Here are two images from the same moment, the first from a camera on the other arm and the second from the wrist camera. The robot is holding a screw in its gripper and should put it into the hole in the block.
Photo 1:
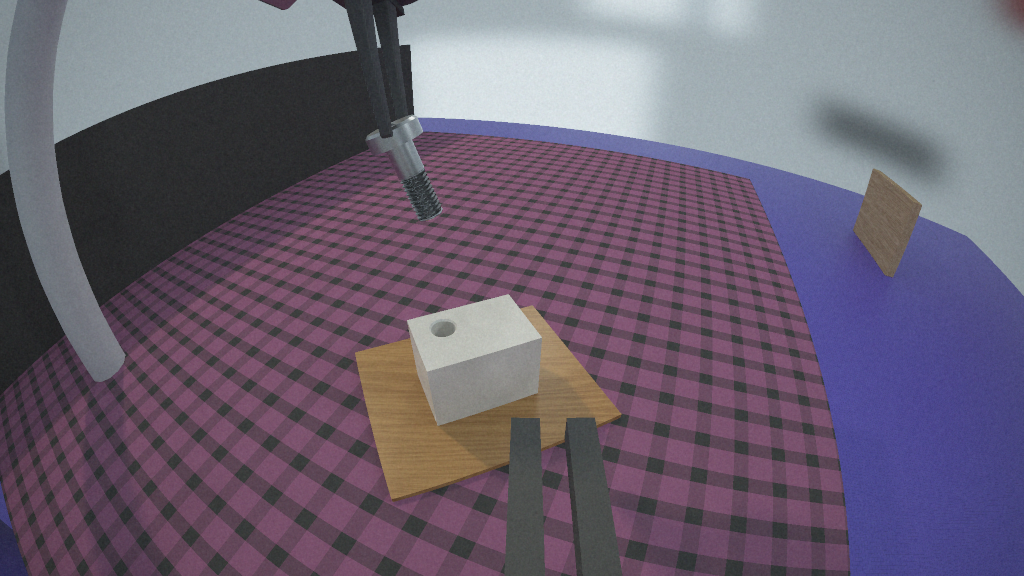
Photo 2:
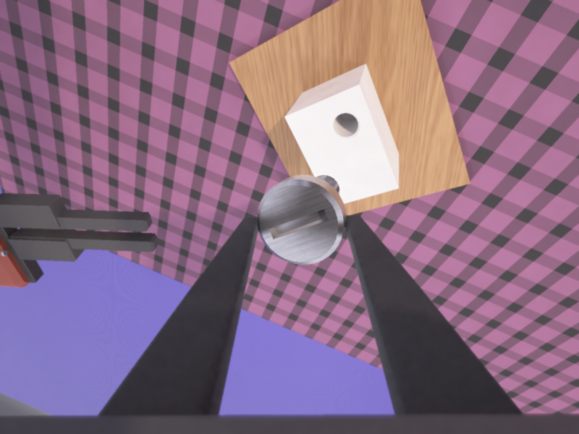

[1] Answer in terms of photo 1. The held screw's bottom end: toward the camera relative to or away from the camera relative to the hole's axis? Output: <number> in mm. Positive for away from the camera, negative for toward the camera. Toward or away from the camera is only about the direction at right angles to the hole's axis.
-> -0.1
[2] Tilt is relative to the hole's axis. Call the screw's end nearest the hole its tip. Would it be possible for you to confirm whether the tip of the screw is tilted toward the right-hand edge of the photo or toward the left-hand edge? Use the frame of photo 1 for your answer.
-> It is tilted toward the right-hand edge.
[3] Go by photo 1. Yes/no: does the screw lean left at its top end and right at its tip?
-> yes
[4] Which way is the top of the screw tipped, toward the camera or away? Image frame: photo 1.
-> away
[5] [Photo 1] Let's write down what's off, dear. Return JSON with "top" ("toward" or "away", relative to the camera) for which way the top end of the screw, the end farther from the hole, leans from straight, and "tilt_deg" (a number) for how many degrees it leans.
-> {"top": "away", "tilt_deg": 4}
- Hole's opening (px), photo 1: (443, 327)
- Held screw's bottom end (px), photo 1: (430, 215)
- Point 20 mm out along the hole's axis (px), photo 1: (440, 304)
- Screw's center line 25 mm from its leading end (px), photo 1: (413, 176)
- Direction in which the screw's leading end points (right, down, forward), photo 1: [0.32, 0.78, 0.54]
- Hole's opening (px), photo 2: (345, 126)
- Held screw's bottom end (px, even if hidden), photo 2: (324, 190)
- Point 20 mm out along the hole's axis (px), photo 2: (341, 137)
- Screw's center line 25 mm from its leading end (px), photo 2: (314, 202)
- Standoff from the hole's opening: 84.3 mm
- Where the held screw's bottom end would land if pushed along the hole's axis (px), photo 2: (345, 126)
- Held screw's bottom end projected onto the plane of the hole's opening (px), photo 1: (443, 327)
